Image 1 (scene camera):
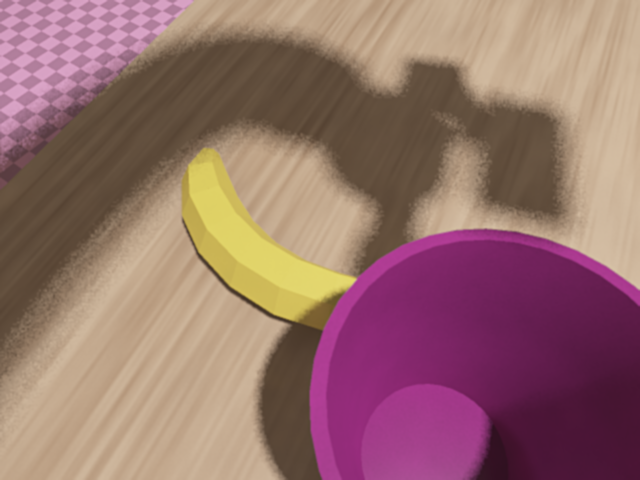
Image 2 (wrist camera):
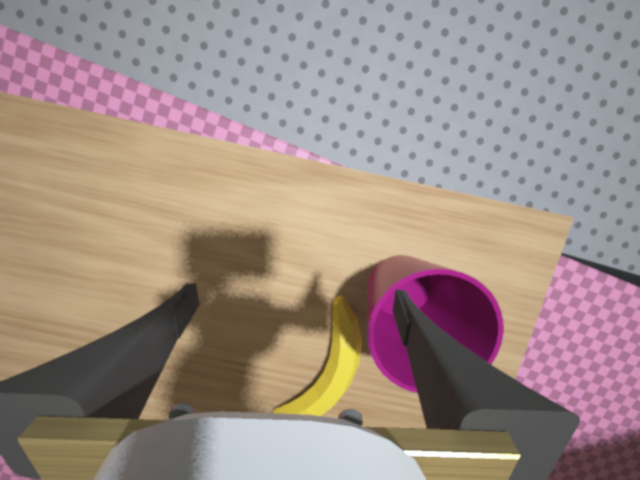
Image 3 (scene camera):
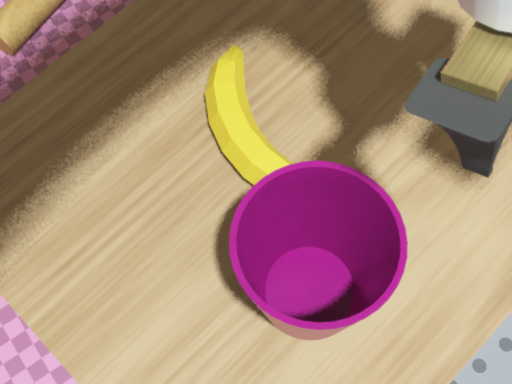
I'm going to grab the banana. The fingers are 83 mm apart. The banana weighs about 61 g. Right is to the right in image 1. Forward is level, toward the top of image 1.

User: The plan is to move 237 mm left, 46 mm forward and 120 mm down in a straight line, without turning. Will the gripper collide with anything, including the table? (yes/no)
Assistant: no
